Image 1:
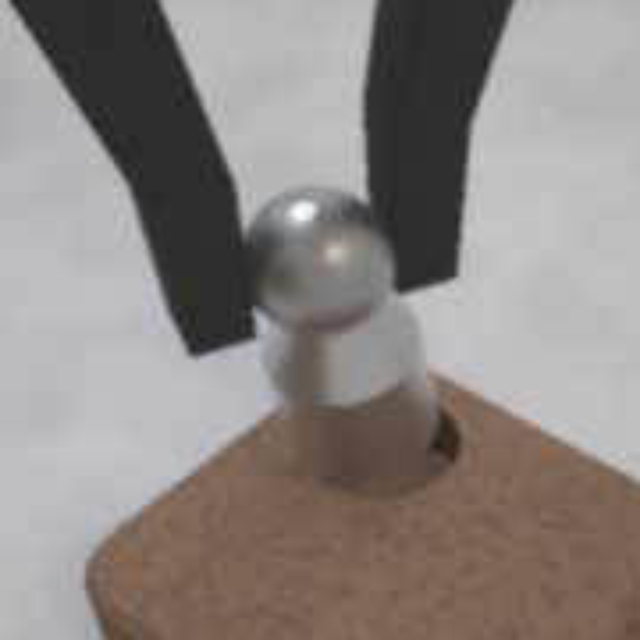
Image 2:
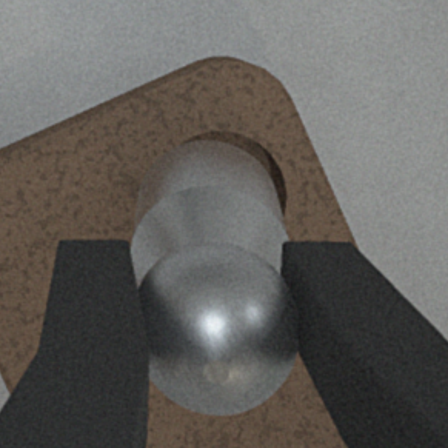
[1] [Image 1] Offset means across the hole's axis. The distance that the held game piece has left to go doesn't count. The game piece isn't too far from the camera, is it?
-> No, it isn't.
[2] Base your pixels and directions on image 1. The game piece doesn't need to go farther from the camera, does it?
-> Yes, it does.
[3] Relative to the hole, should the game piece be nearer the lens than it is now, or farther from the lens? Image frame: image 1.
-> Farther
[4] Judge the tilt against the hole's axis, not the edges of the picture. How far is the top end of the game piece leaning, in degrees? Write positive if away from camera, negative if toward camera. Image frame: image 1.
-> -11°
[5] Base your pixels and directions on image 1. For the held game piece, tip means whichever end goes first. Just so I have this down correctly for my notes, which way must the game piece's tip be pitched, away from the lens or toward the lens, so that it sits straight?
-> Toward
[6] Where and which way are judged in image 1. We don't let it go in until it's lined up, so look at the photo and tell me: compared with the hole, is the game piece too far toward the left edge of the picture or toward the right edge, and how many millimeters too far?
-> Toward the left edge, 3 mm
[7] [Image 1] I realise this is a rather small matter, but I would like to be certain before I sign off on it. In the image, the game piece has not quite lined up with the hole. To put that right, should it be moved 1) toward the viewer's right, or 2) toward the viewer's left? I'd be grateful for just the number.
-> 1
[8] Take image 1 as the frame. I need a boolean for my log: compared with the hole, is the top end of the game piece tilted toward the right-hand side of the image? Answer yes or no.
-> no
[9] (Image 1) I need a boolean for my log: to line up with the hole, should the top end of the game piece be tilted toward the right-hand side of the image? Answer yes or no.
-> yes
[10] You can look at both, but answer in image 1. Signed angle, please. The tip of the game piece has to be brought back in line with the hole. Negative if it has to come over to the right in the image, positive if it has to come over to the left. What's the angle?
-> 4°
